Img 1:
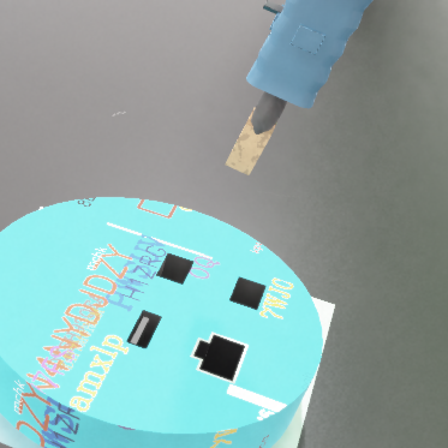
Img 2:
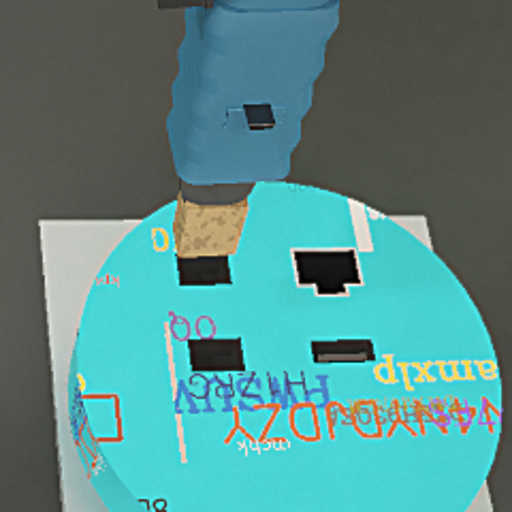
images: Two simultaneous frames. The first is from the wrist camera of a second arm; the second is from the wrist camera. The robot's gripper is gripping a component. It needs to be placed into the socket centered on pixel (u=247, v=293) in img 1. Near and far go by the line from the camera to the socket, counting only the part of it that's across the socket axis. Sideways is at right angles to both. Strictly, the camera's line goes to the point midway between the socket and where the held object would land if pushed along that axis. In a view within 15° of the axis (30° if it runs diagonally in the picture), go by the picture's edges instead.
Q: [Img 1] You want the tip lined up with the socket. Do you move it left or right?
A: right
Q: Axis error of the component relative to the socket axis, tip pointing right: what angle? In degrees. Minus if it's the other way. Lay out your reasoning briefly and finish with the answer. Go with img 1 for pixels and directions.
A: Tip at (240, 161)
30 mm back along its center line: (307, 37)
If it were straight, that would be at (283, 32)
The difference has a component of 24.8 px right
At about 5.16 px/mm, that's 24.8 / 5.16 = 4.8 mm
Its tail end leans asin(4.8 / 30) = 9° that way, so its tip points left
Final answer: -9
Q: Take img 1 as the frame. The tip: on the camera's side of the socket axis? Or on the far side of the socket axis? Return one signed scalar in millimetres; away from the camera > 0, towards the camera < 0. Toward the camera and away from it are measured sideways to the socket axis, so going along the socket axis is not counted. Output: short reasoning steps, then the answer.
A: Img 1: tip at (240, 161), socket at (247, 293)
Img 2: tip at (203, 242), socket at (203, 269)
Let g be the gap along the axis, d the offset away from img 1's camera, and s the offset to the right in img 1
s ≈ -11.4 mm
In img 1 it looks 27.2 mm out along the axis: 0.79 g + 0.61 d + 0.02 s = 27.2
In img 2 it looks -1.9 mm across the axis (right is positive): -0.86 d - 0.51 s = -1.9
Solving: g = 27.8 mm, d = 9.0 mm
Final answer: 9.0
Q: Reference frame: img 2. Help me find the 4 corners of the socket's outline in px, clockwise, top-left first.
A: (175, 254), (227, 253), (232, 284), (179, 286)
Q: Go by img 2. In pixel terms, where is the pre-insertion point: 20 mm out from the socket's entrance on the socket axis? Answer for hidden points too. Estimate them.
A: (231, 207)
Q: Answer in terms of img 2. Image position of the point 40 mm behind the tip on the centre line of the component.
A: (258, 17)
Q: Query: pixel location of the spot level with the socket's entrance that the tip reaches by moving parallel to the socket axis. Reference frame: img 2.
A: (167, 325)
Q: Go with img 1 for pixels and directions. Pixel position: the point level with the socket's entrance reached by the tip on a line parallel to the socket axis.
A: (209, 257)
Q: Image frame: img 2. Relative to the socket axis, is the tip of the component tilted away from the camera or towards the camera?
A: towards
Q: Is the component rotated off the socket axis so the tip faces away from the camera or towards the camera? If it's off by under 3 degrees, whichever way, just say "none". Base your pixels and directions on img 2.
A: towards
